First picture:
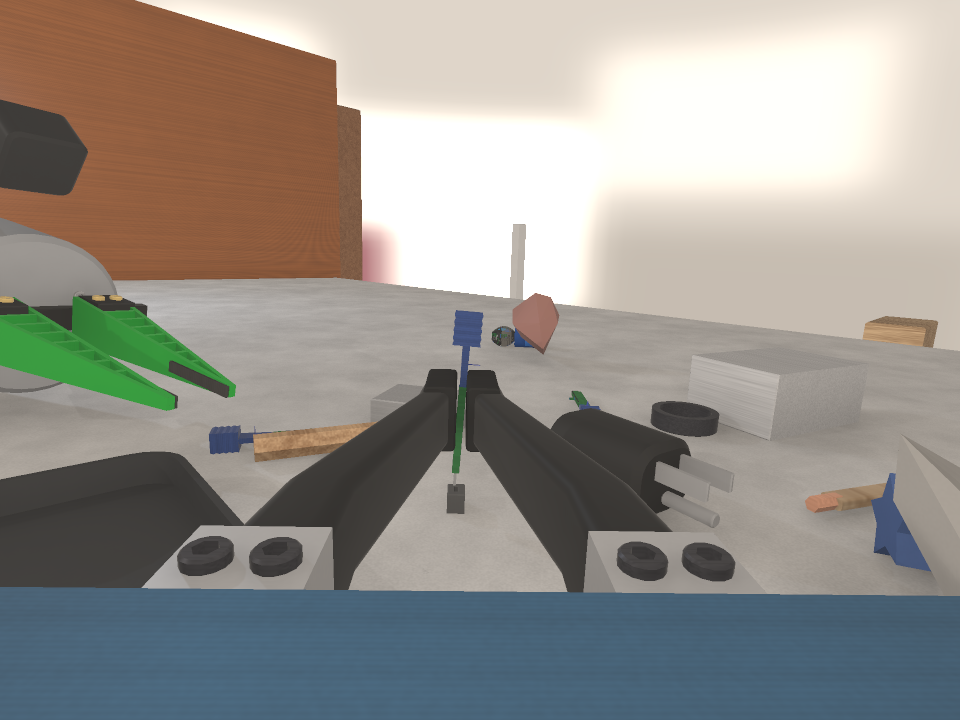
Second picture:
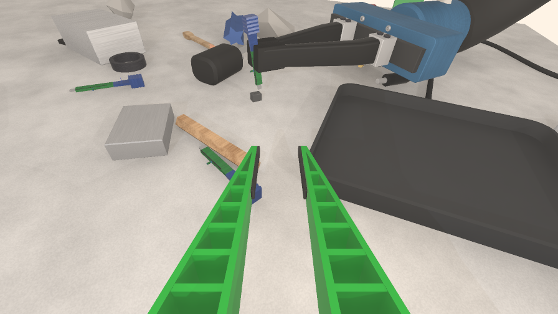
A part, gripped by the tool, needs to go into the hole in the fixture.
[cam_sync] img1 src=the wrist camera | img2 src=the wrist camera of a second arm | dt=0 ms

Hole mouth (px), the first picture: (456, 488)
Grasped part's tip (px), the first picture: (454, 483)
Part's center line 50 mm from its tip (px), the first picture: (467, 333)
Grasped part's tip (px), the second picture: (259, 89)
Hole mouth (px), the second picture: (255, 92)
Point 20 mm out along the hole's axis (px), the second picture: (255, 70)
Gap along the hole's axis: 3.3 mm
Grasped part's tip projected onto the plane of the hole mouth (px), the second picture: (259, 92)
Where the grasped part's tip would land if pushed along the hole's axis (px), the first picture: (454, 493)

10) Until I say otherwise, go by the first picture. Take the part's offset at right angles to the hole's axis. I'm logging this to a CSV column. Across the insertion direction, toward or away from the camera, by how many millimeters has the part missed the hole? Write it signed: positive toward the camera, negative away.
3.4

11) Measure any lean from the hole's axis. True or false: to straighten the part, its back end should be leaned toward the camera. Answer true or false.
true

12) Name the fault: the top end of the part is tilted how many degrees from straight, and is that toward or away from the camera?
6.2 degrees away from the camera

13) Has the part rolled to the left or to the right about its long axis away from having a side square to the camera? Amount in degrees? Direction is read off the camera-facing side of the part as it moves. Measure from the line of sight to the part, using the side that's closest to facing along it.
Hard to tell from this view: probably between 38.0 degrees left and 6.0 degrees right. I'd look again from closer, or from another side.

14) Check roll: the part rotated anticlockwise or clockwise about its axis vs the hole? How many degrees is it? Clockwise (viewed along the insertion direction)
Unclear from this view: probably between 16.0 degrees clockwise and 28.0 degrees anticlockwise. A closer look or another angle would help.

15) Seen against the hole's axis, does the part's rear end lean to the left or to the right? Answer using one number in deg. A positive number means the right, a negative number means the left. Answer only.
3.4

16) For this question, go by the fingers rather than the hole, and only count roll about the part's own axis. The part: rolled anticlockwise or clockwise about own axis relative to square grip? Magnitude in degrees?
Hard to tell from this view: probably between 14.0 degrees clockwise and 30.0 degrees anticlockwise. I'd look again from closer, or from another side.
